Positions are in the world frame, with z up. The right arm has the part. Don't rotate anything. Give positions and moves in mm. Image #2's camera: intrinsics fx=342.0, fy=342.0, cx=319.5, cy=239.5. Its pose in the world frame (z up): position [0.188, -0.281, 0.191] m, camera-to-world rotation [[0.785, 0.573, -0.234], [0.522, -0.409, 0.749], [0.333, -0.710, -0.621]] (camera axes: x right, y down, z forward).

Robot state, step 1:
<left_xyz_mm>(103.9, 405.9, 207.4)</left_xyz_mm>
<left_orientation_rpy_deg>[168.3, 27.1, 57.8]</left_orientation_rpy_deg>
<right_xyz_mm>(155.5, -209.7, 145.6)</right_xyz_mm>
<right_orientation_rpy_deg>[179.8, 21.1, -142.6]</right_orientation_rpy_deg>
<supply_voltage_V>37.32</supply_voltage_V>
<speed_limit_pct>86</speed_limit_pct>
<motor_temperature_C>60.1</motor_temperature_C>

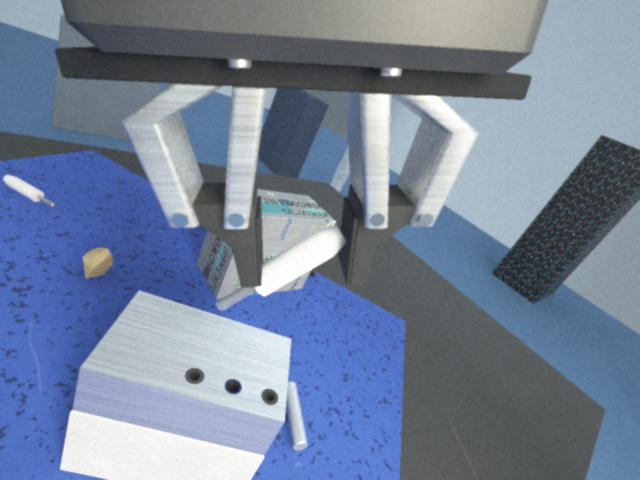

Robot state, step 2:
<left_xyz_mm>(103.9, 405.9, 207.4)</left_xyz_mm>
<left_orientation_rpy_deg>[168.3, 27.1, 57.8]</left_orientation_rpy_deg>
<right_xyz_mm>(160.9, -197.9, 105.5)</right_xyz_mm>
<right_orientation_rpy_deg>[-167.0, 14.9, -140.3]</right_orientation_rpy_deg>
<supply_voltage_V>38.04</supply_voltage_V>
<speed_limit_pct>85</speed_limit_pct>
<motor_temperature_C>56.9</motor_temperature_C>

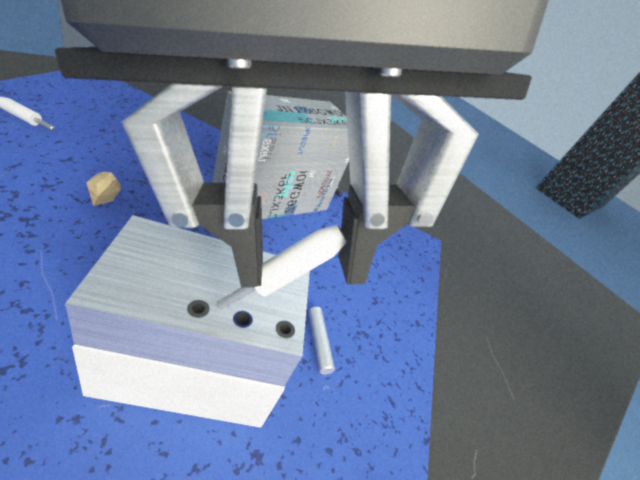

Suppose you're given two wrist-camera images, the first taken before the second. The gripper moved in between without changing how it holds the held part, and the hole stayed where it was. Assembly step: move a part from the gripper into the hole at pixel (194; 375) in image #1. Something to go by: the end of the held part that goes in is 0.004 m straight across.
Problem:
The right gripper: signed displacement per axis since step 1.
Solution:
(5.4, 11.8, -40.1)
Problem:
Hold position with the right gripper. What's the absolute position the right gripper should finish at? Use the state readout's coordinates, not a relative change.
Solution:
(160.9, -197.9, 105.5)
